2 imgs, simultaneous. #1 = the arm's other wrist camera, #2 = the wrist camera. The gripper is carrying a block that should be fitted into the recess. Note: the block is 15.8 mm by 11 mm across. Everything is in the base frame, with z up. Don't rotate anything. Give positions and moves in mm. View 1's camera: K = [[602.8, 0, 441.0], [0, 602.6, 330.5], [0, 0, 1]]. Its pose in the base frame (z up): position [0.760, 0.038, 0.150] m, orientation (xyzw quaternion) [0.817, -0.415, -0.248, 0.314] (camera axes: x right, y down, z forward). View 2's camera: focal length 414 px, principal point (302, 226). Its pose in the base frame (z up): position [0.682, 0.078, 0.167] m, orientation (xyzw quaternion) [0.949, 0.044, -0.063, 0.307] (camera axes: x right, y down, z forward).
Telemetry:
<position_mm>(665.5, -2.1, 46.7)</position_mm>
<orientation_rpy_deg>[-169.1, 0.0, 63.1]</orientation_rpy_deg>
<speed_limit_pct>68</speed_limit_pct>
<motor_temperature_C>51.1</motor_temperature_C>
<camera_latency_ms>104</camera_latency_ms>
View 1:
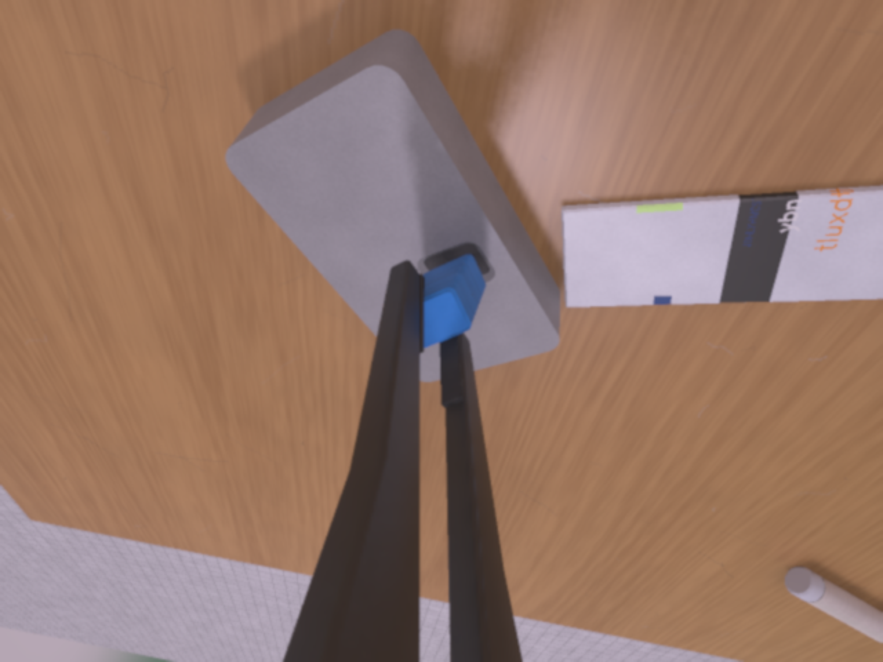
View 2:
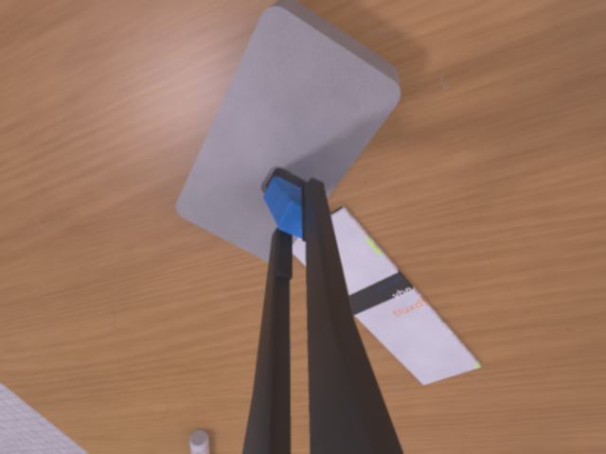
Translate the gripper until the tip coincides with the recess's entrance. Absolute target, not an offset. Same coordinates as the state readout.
(665.6, -1.8, 42.4)
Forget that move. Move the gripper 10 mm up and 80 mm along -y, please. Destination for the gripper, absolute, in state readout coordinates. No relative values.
(665.5, -82.1, 56.7)
